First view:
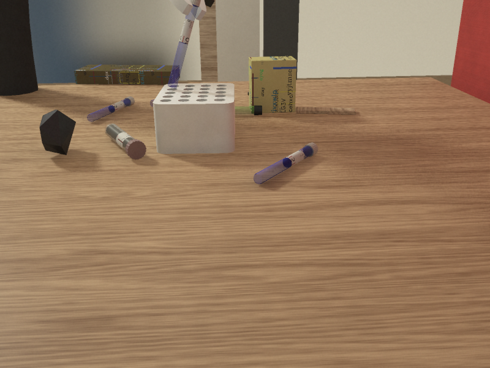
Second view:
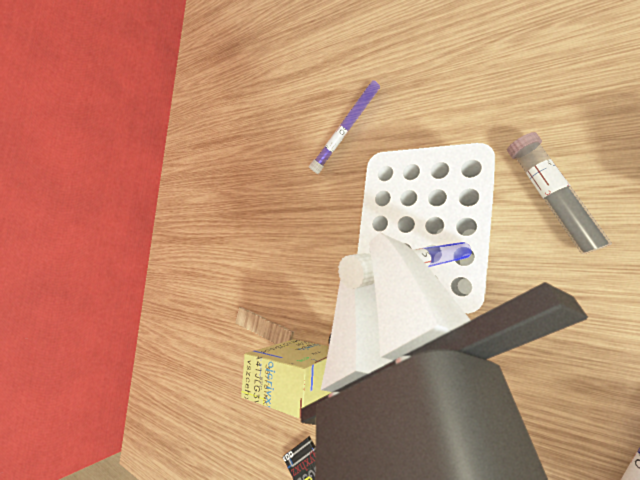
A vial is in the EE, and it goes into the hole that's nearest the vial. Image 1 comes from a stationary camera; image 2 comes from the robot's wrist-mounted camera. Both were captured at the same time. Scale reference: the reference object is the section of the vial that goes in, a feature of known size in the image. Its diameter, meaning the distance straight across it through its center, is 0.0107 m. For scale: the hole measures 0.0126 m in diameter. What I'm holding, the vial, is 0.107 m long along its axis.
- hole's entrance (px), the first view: (172, 89)
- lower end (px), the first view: (171, 87)
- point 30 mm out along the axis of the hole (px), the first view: (170, 63)
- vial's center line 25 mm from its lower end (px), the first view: (177, 66)
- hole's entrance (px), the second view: (463, 256)
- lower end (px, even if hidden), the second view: (463, 250)
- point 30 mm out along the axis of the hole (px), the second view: (459, 252)
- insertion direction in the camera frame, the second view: [0.50, 0.13, 0.85]
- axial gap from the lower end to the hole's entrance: 3.1 mm
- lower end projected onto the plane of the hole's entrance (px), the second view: (463, 250)
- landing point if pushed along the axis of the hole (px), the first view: (172, 90)

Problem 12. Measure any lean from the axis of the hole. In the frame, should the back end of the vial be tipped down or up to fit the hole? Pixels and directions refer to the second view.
up

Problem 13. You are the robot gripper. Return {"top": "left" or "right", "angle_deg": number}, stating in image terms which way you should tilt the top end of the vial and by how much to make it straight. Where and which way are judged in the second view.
{"top": "right", "angle_deg": 18.6}

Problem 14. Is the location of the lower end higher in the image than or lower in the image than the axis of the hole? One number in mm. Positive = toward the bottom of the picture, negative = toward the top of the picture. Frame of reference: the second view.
-3.8
